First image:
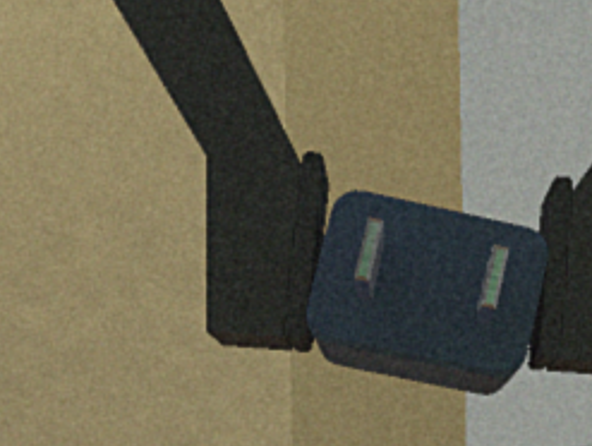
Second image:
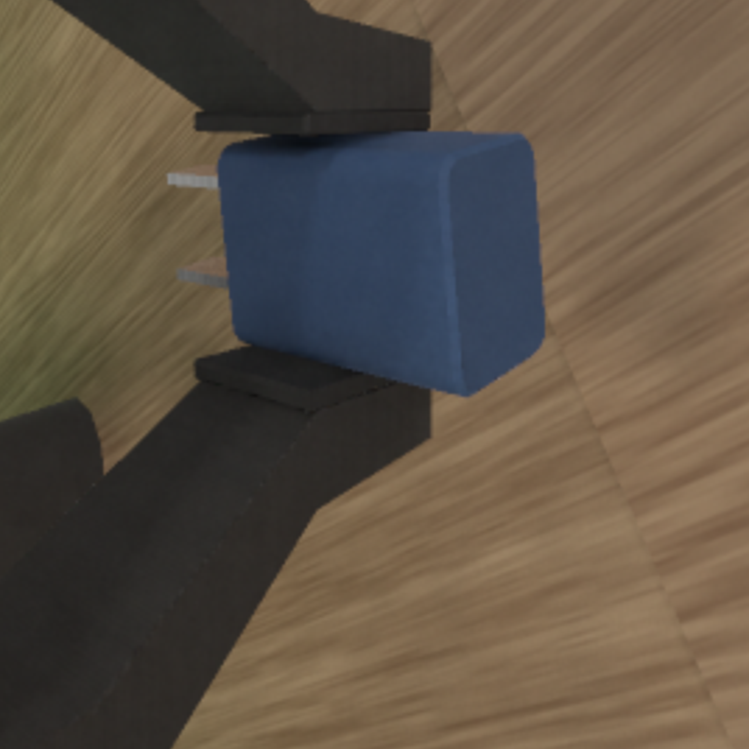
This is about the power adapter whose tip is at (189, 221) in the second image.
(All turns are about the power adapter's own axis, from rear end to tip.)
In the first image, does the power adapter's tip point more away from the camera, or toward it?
toward

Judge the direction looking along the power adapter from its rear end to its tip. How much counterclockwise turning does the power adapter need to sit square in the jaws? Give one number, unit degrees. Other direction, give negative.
-7

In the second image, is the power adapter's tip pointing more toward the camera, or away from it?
away

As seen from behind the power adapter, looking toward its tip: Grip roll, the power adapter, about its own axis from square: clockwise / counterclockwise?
counterclockwise
